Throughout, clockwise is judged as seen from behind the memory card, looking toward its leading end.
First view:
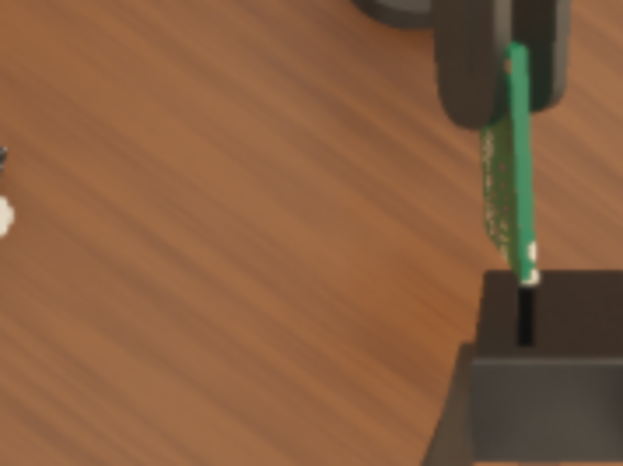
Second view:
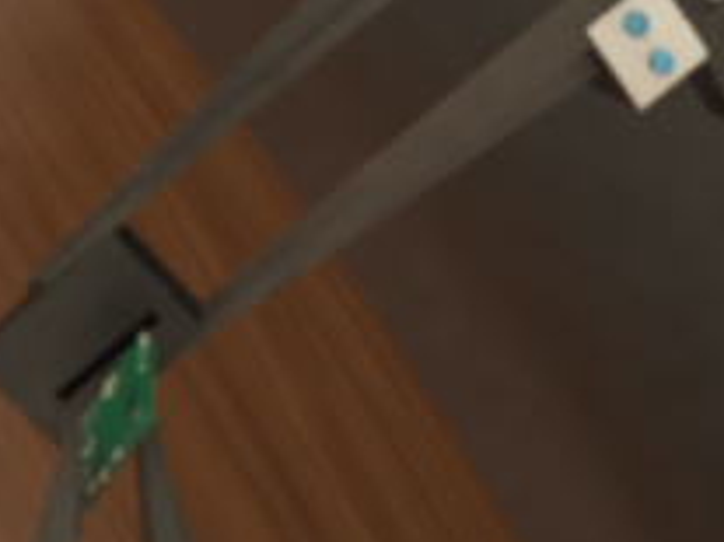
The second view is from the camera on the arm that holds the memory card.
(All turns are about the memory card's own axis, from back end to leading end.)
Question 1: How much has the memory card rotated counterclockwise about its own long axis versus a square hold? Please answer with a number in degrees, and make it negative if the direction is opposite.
-32

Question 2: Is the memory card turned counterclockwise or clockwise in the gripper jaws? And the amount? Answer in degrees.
Clockwise, 32 degrees
